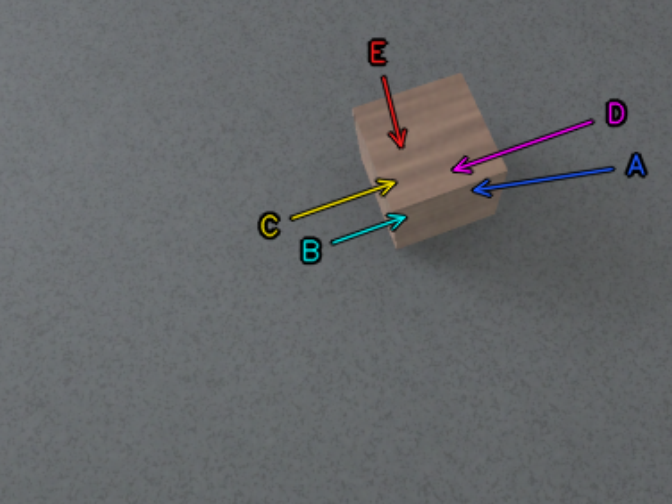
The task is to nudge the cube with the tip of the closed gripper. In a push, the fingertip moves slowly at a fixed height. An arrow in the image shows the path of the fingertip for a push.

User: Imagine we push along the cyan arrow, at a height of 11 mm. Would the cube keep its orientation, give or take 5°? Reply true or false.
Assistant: false
